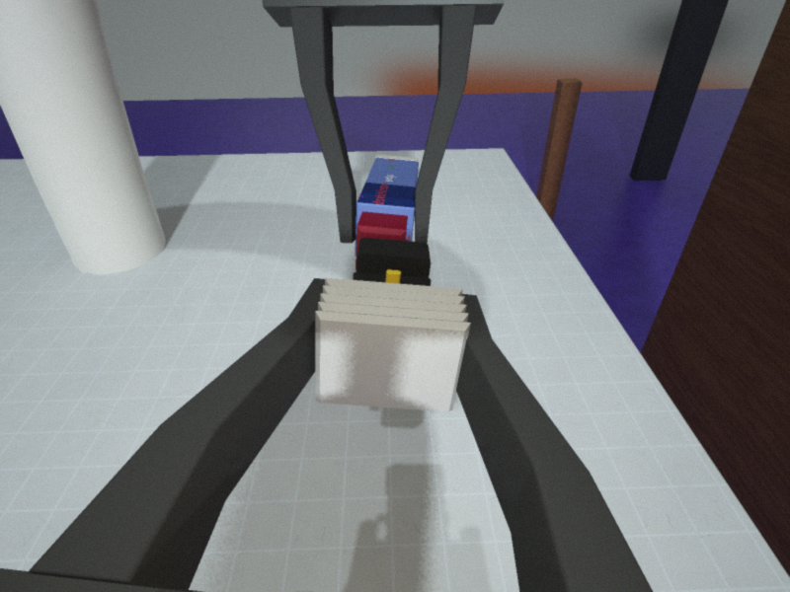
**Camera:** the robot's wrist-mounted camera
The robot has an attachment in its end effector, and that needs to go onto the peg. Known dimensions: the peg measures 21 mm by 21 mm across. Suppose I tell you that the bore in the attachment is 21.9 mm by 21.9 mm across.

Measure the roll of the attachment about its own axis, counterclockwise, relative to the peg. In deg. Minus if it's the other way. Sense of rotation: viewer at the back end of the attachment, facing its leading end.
-1

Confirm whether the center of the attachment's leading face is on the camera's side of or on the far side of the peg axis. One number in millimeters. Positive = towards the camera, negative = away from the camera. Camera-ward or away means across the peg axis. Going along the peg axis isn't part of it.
5

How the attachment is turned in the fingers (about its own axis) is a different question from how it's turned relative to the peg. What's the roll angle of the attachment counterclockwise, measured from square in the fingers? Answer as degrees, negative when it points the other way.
0

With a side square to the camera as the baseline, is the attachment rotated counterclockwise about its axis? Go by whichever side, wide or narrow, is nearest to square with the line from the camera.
no

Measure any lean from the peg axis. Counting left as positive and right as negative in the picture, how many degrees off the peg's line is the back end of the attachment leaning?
-3°

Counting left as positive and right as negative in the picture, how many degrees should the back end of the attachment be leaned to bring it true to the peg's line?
3°

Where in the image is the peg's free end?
(379, 252)

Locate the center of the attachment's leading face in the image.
(391, 270)

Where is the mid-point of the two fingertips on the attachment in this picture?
(392, 311)

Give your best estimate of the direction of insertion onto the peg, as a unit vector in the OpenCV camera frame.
[0.06, -0.49, 0.87]

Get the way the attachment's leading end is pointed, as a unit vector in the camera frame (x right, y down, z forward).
[0.01, -0.51, 0.86]

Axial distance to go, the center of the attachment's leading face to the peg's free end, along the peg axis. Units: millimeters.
25 mm

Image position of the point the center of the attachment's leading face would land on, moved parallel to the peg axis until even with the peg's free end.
(395, 244)

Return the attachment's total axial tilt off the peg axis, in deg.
3

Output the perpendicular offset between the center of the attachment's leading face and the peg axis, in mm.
8
